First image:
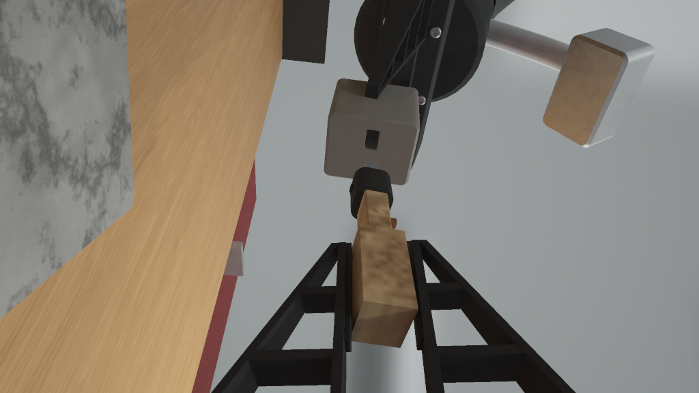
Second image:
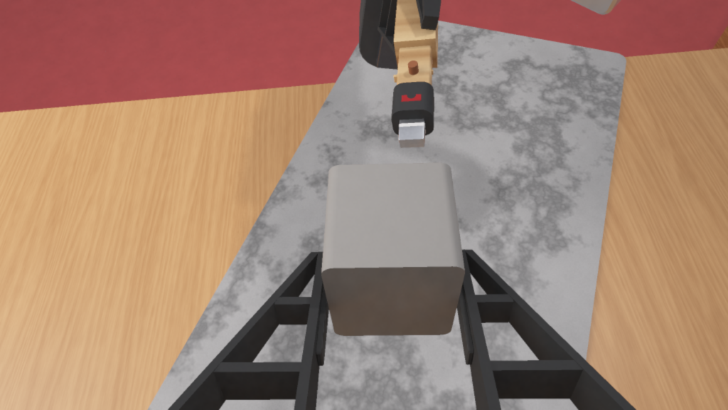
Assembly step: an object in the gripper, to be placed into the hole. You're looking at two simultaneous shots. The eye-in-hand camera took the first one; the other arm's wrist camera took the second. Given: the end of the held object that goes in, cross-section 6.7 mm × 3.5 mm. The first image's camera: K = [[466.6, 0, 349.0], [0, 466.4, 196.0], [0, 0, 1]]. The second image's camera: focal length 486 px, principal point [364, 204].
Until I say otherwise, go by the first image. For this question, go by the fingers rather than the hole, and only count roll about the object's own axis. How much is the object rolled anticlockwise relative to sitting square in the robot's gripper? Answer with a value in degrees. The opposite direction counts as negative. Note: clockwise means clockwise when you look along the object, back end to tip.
-17
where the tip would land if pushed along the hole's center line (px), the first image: [372, 136]
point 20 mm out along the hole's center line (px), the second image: [406, 144]
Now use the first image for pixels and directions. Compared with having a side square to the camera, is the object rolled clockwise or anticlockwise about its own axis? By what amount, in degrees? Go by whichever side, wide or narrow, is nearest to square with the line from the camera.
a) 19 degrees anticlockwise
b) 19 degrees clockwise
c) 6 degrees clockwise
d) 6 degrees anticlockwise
b
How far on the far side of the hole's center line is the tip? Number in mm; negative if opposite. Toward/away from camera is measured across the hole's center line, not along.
-1.3
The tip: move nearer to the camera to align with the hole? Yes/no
no
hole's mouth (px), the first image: [371, 140]
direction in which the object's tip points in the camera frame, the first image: [-0.01, -0.57, 0.82]
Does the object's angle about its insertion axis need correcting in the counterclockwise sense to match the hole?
Yes.
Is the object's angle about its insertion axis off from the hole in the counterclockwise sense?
No.
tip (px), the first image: [368, 172]
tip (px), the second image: [411, 143]
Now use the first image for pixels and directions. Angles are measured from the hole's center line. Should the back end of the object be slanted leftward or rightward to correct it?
It should be slanted leftward.
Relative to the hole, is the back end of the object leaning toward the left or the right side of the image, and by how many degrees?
Toward the right side, 6 degrees
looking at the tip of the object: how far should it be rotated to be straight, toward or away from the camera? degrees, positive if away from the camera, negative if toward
-5°
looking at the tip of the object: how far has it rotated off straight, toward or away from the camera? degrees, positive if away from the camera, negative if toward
+5°
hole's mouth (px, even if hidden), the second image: [410, 203]
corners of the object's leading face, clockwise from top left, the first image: [366, 161], [377, 163], [371, 182], [360, 180]
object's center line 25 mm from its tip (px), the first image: [373, 223]
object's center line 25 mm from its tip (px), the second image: [414, 76]
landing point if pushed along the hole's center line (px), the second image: [415, 203]
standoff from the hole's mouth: 20.2 mm
